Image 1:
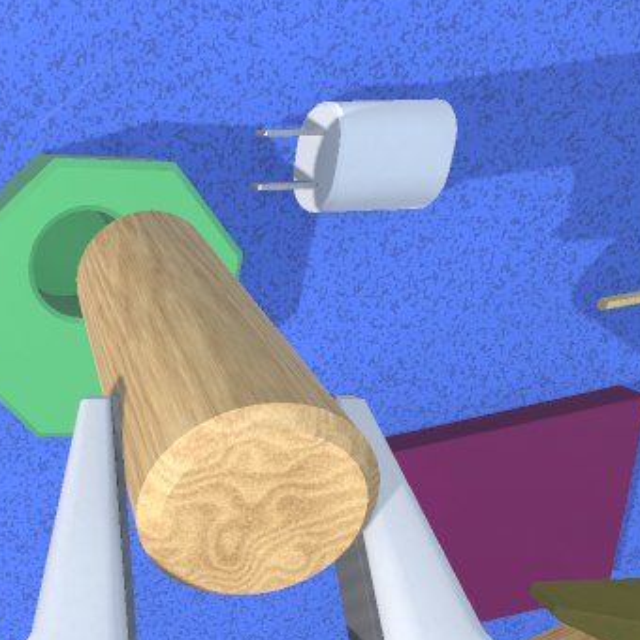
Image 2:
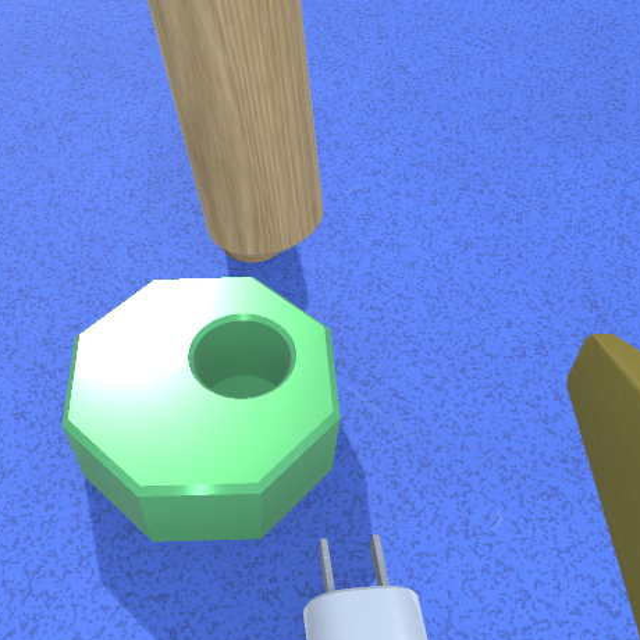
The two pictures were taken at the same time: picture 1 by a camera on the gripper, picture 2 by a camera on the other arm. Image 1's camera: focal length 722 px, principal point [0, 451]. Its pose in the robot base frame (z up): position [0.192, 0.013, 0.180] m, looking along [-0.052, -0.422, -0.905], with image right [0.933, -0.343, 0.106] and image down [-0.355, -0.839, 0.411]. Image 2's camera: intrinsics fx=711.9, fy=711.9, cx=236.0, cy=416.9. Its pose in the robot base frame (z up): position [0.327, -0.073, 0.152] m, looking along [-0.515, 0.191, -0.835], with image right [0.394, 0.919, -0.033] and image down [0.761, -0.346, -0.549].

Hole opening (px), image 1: [86, 266]
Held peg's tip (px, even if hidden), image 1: [141, 275]
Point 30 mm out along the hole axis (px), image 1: [117, 292]
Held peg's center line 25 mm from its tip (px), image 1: [168, 329]
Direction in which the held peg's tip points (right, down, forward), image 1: [0.00, -0.54, 0.84]
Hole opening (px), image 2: [242, 354]
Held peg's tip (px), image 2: [266, 224]
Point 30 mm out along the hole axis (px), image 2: [238, 272]
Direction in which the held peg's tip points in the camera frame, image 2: [0.18, 0.62, 0.76]
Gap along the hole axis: 44.1 mm
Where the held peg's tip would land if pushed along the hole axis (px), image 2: [265, 354]
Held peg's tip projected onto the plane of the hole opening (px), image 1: [89, 240]
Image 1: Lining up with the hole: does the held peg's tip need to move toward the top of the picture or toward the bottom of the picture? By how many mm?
6.2 mm down
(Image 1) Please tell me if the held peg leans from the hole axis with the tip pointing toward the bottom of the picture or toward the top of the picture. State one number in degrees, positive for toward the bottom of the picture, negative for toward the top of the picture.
-8
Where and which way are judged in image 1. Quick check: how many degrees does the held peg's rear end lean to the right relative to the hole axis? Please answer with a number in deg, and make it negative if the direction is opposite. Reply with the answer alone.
-6
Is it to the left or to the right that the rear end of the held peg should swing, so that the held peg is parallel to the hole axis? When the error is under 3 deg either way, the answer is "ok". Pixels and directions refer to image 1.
Right
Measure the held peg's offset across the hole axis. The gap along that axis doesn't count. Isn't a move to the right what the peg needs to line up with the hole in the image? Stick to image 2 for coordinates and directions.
No
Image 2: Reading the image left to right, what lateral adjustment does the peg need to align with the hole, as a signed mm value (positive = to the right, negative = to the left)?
-6.2 mm
